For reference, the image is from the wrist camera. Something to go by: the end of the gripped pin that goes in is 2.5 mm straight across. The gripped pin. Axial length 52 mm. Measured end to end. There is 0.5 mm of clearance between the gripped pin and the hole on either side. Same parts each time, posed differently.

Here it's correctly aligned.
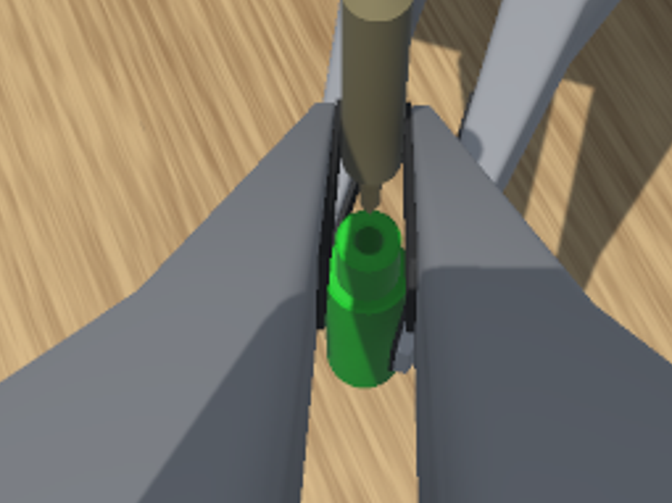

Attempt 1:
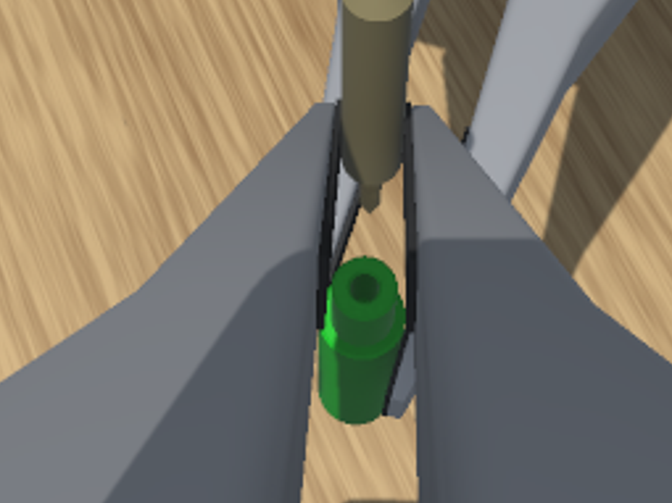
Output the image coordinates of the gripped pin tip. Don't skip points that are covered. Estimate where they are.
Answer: [369, 212]

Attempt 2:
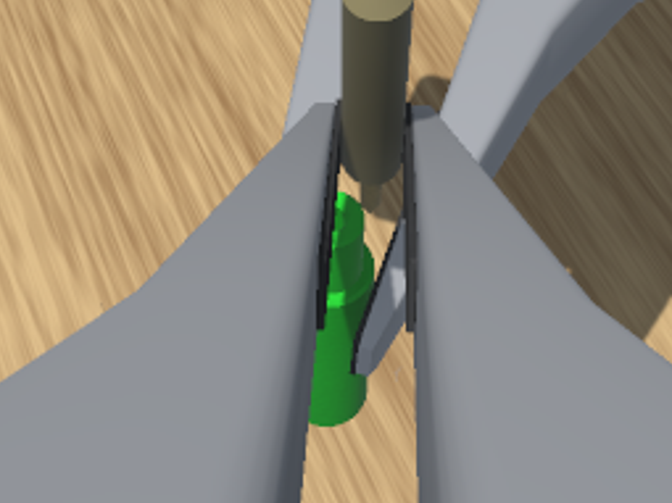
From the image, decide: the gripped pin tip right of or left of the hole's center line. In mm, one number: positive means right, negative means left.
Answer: 4.5
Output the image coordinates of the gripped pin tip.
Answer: [369, 212]

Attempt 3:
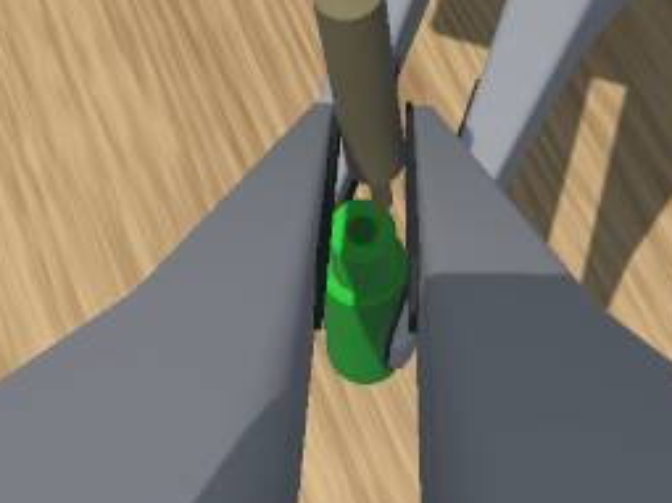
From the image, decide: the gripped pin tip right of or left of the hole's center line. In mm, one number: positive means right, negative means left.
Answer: 2.7
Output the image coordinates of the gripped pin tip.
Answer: [384, 213]

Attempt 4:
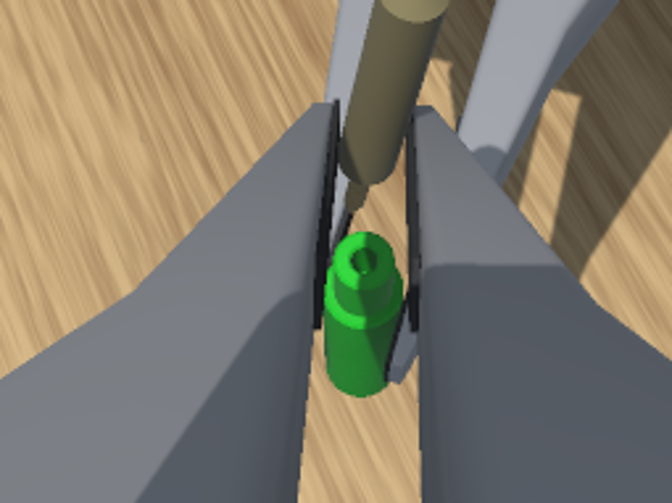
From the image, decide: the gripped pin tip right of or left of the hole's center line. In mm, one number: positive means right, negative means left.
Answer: -1.7
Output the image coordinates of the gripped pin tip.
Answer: [351, 212]

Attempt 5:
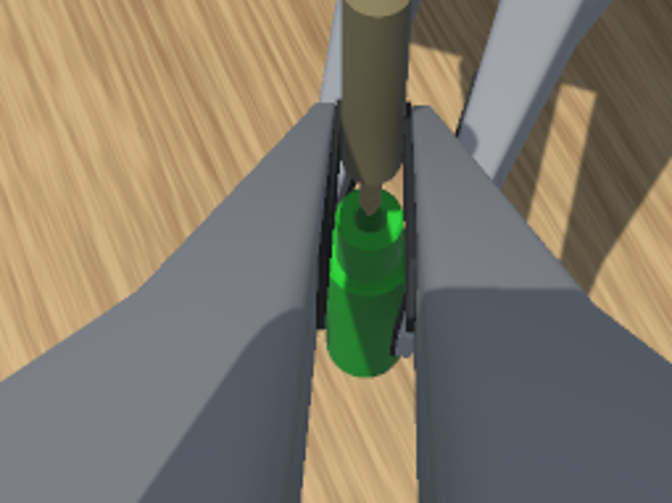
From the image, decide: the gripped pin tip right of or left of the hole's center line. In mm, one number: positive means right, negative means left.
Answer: 0.0
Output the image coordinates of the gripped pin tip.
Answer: [369, 214]

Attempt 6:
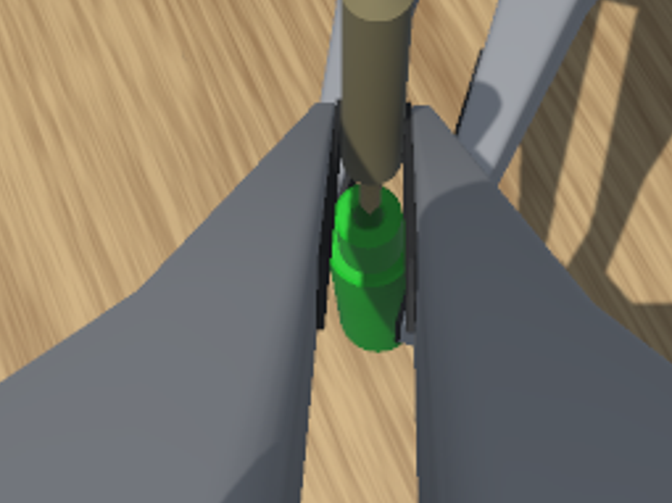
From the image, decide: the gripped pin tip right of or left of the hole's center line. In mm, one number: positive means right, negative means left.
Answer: 0.2
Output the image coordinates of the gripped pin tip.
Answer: [369, 212]

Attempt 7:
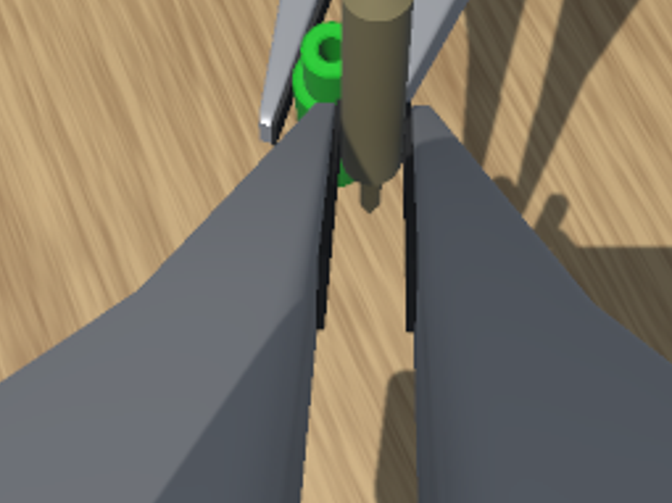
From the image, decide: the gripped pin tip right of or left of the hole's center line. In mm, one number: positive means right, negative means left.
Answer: 4.2
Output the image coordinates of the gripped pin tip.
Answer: [369, 212]
